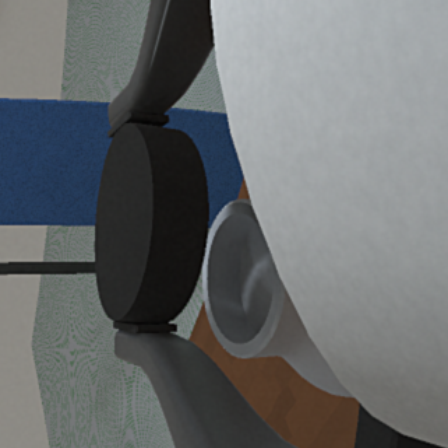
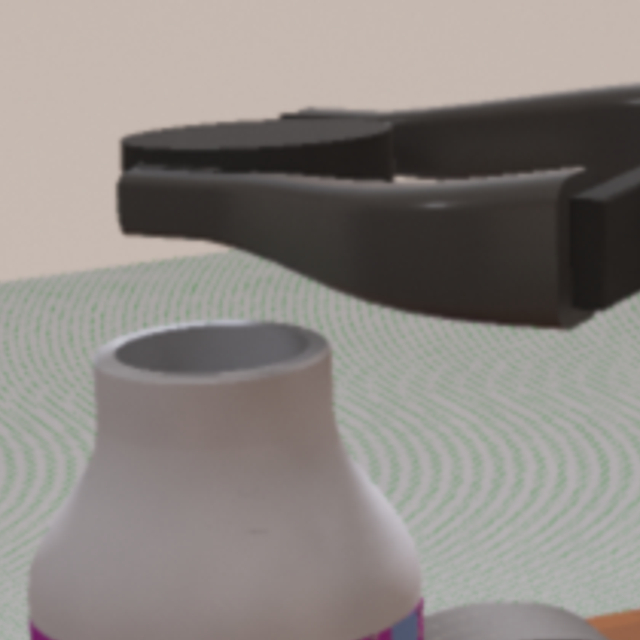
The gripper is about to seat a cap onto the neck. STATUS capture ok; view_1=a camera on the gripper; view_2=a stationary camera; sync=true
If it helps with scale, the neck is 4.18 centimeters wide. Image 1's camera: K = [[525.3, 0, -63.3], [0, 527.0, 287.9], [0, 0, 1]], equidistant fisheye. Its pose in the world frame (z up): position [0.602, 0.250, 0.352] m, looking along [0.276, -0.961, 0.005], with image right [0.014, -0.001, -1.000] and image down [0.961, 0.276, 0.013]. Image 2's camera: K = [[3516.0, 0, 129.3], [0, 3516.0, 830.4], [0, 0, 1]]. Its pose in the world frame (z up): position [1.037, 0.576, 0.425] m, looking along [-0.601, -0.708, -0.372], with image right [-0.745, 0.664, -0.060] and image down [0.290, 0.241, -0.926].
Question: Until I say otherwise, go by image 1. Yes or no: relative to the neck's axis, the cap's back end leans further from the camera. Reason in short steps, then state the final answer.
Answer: If it were straight, the cap would be seen about 65° from end-on
It's seen about 68° from end-on
Its back end leans 68 - 65 = 3° further from the camera, so its leading end points nearer to the camera
Final answer: yes
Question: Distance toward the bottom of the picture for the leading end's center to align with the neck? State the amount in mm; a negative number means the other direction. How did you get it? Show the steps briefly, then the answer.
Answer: Leading end at (167,226), neck at (237,278)
Gap along the axis ≈ 22.2 mm
Pushed straight on, it lands at (241,228)
Its miss has a component of 50.4 px toward the top of the picture
Scale that way ≈ 3.86 px/mm
Offset = 50.4 / 3.86 = 13.1 mm
Final answer: 13.1
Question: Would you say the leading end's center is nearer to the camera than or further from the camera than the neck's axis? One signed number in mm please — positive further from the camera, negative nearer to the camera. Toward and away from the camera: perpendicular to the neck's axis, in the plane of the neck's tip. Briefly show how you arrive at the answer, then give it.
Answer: Image 1: leading end at (167,226), neck at (237,278)
Image 2: leading end at (258,207), neck at (211,348)
Let g be the gap along the axis, d the offset away from image 1's camera, and s the offset downward in image 1
s ≈ -13.0 mm
In image 1 it looks 17.1 mm out along the axis: 0.84 g + 0.54 d + 0.03 s = 17.1
In image 2 it looks 9.5 mm across the axis (right is positive): -0.81 d - 0.58 s = 9.5
Solving: g = 22.4 mm, d = -2.4 mm
Final answer: -2.4
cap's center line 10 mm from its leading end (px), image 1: (129,222)
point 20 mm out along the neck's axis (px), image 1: (171,279)
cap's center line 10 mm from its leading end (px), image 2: (256,149)
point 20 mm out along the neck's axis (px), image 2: (205,234)
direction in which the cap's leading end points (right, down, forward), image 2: [0.05, 0.96, 0.29]
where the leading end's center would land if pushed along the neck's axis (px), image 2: (264,332)
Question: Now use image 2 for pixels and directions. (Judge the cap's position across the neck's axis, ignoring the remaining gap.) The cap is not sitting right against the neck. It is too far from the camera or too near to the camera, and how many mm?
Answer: Too far from the camera, by 9.3 mm.
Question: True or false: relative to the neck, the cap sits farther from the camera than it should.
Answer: True
